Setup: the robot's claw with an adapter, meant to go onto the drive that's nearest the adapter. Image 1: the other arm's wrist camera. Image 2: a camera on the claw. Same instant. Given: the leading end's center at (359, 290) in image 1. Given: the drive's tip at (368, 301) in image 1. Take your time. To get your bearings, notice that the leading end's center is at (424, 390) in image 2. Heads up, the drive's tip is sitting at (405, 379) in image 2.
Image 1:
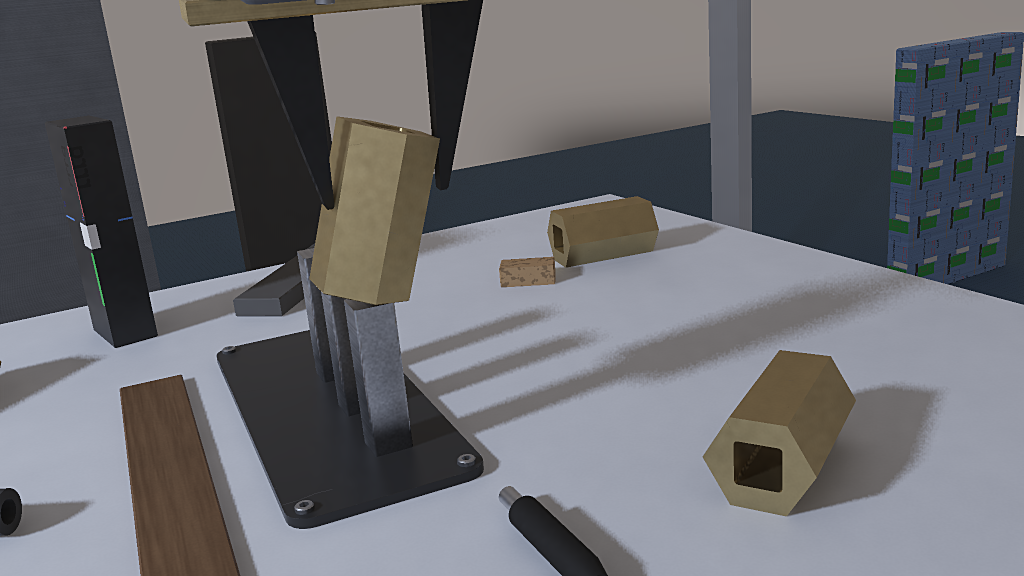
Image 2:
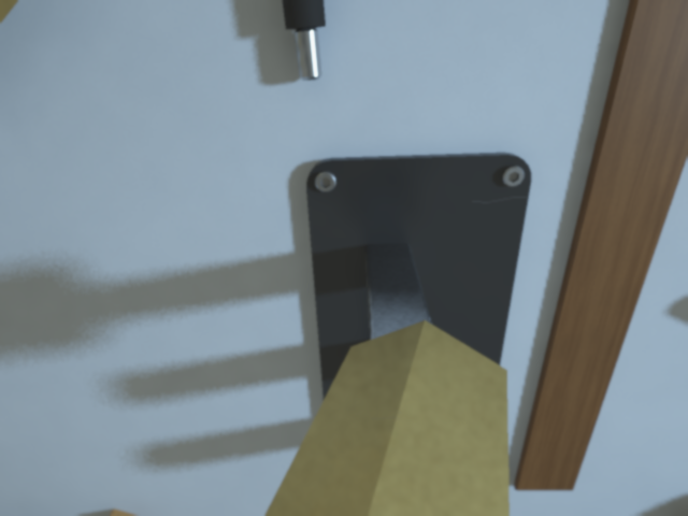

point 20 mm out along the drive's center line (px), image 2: (420, 475)

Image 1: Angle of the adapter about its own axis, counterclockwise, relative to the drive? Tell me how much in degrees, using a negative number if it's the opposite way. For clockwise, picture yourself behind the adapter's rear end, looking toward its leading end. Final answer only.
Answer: 3

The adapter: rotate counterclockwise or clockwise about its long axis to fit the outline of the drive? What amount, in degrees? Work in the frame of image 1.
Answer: clockwise, 3 deg
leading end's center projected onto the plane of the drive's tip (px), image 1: (361, 304)

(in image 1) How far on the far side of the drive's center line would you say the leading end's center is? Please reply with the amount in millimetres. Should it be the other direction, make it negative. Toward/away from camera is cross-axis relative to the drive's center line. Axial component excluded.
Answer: -2.0

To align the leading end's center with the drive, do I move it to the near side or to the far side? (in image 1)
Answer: far side

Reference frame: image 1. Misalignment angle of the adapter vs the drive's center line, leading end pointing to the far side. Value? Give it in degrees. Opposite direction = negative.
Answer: -3

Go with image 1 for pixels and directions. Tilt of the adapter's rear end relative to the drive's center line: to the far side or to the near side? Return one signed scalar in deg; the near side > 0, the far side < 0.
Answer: -3
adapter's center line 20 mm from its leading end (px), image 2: (401, 489)

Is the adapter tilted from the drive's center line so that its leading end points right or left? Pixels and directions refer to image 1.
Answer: left
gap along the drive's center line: 4.3 mm
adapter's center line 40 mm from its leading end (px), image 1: (382, 159)
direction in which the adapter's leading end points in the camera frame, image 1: [-0.20, 0.96, 0.20]
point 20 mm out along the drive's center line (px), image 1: (360, 237)
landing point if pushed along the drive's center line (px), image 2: (421, 374)

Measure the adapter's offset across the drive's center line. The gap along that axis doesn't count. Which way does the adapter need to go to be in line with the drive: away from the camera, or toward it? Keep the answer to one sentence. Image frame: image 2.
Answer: It needs to go away from the camera.
